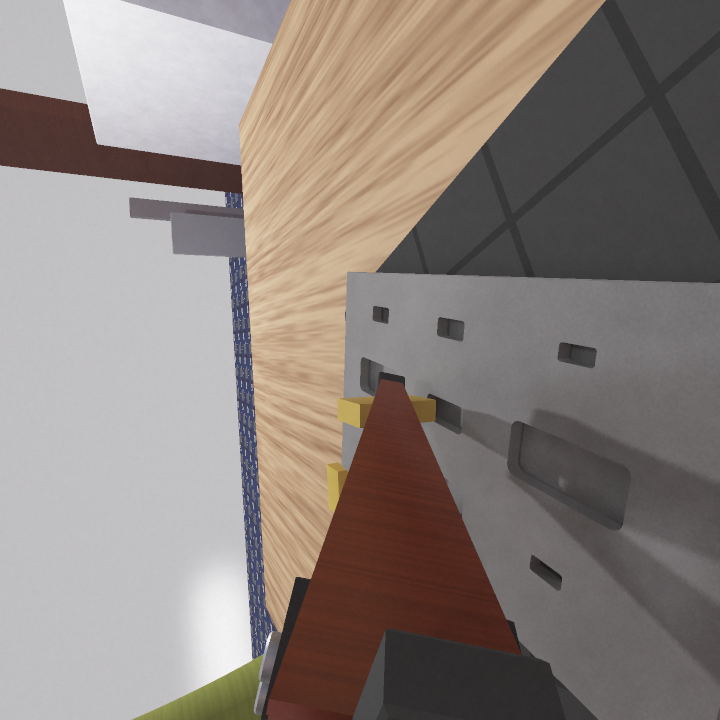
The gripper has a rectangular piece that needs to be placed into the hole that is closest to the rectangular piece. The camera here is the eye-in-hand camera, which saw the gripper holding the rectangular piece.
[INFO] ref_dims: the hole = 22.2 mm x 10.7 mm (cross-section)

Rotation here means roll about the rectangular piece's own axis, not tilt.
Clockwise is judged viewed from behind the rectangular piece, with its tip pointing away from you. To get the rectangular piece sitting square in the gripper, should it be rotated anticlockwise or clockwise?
clockwise
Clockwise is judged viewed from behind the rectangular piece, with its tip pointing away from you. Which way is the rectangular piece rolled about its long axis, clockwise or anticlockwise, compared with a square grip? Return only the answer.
anticlockwise
